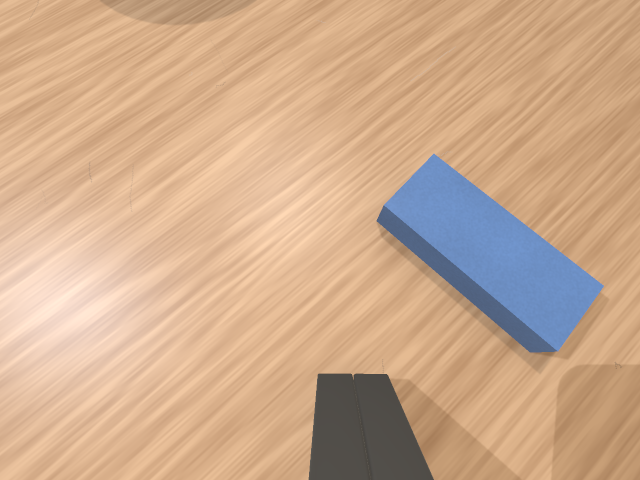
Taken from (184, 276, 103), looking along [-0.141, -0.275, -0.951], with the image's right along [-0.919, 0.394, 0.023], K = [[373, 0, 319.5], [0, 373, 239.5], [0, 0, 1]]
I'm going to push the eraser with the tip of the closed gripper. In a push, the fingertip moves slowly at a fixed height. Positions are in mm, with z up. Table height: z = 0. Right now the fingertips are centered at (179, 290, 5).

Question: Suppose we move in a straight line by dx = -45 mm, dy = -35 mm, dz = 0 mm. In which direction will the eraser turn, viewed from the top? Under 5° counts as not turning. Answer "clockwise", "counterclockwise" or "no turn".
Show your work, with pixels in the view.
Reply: The push goes from (351, 407) to (444, 217).
In the view, it goes mostly up.
The center of mass is at (480, 250).
The push's line passes left of the center of mass.
Pushing up, left of the center of mass, turns it clockwise.
Answer: clockwise
